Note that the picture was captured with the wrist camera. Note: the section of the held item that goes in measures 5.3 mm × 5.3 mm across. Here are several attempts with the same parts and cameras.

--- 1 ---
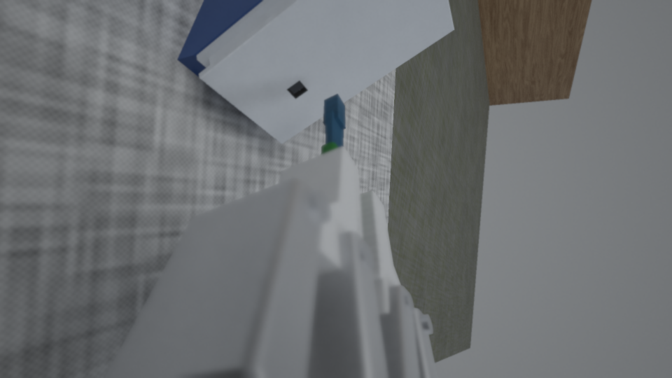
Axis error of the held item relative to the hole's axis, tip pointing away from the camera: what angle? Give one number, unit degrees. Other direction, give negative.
+13
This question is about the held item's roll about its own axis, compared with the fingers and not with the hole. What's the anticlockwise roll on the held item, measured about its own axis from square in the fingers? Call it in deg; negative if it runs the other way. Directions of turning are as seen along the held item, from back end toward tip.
0
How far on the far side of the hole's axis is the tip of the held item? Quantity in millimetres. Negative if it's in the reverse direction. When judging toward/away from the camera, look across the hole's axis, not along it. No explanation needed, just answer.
-1.5
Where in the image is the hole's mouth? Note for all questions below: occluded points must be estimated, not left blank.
(297, 89)
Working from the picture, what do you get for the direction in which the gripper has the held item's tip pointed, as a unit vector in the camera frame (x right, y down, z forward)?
[0.00, -0.75, 0.66]

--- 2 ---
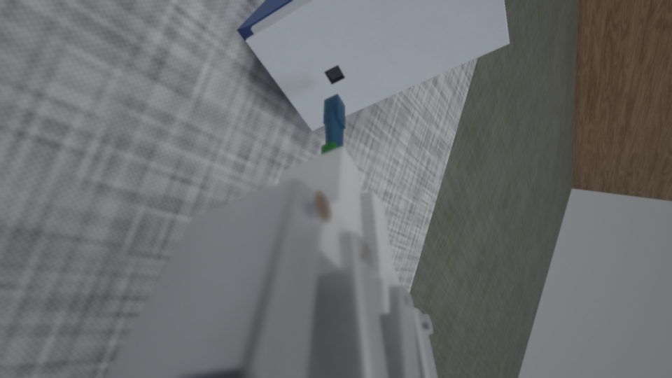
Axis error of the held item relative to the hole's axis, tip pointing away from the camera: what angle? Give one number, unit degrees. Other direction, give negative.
0
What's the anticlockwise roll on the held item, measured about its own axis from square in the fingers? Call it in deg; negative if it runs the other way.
0
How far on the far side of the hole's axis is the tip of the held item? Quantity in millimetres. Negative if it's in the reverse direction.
0.0
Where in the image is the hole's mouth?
(334, 75)
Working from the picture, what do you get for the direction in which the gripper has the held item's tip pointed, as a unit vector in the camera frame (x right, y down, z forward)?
[0.00, -0.75, 0.66]

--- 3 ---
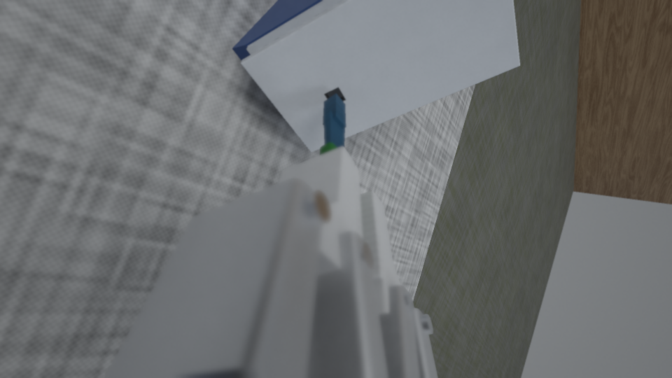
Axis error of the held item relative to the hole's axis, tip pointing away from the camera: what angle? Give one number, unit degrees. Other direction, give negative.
0
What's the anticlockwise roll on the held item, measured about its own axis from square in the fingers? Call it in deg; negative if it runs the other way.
+9
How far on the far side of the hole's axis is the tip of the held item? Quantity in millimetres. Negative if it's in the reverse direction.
-2.2
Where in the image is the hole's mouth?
(335, 97)
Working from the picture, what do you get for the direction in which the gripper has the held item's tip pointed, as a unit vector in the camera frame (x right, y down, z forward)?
[0.00, -0.75, 0.66]

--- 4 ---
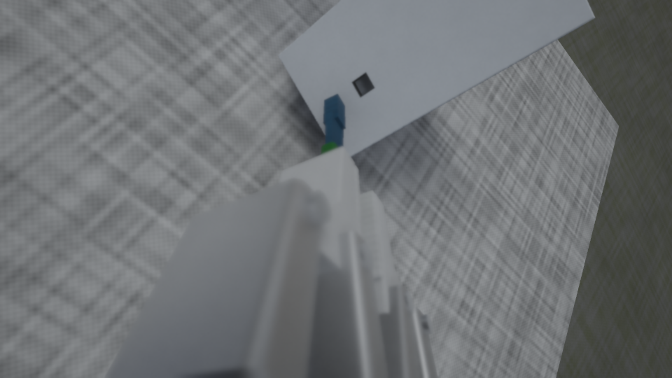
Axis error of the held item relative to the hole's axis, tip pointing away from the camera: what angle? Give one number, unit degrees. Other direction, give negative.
+15
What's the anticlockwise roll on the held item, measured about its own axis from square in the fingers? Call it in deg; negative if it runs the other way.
0
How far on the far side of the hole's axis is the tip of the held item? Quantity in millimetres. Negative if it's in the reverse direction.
+10.2
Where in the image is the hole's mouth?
(363, 85)
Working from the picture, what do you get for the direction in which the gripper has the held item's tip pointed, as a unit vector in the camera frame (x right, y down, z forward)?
[0.00, -0.75, 0.66]

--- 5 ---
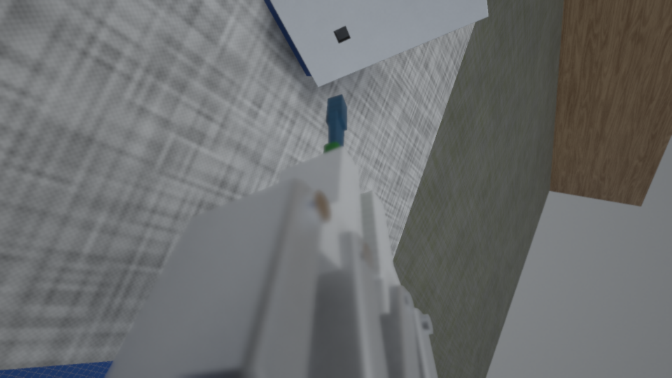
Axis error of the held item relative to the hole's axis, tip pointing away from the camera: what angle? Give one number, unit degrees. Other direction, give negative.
0
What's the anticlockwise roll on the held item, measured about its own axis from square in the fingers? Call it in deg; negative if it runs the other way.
-8
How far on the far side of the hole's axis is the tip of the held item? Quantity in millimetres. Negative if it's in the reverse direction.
+1.0
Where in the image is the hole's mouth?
(342, 34)
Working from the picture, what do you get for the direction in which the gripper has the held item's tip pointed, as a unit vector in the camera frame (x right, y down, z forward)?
[0.02, -0.75, 0.66]
